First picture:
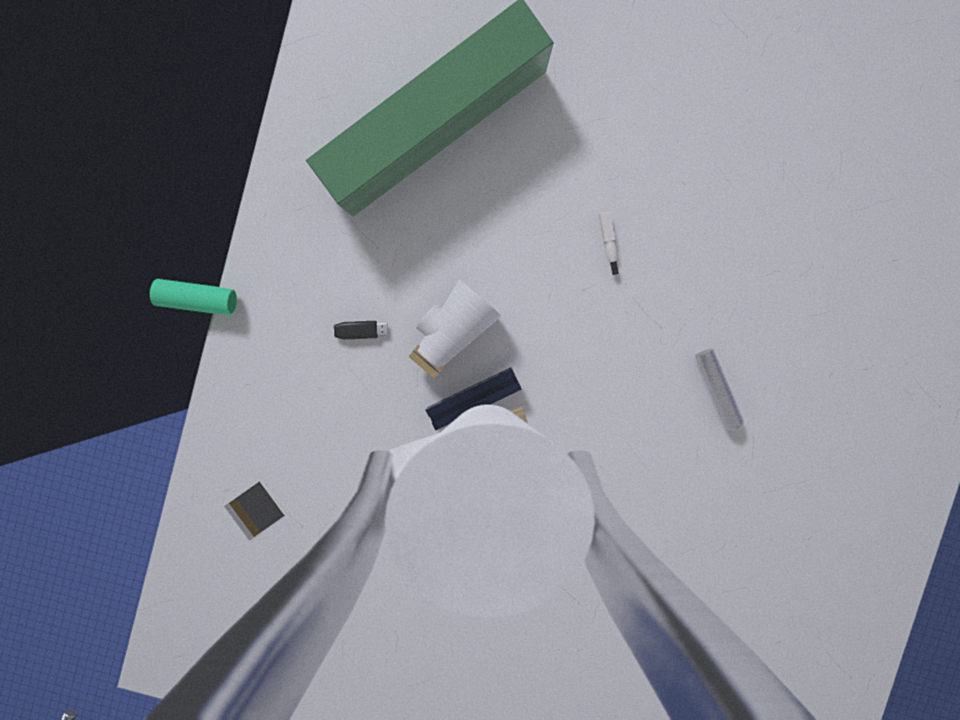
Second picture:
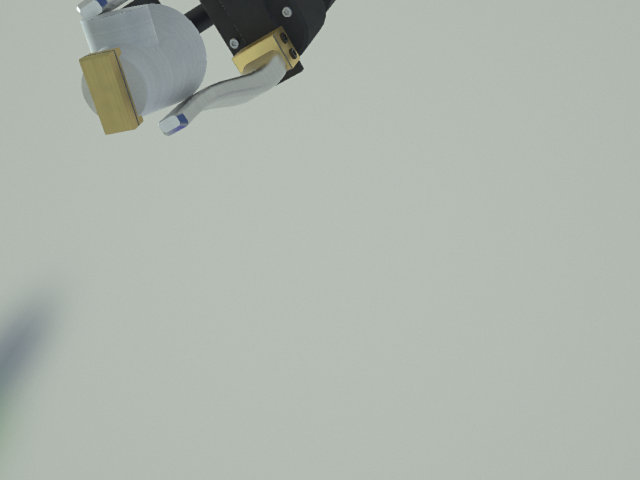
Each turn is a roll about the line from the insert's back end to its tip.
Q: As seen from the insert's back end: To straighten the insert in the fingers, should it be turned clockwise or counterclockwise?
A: clockwise
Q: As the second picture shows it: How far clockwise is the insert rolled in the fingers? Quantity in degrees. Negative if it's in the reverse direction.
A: 19
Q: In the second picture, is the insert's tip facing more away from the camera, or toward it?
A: toward
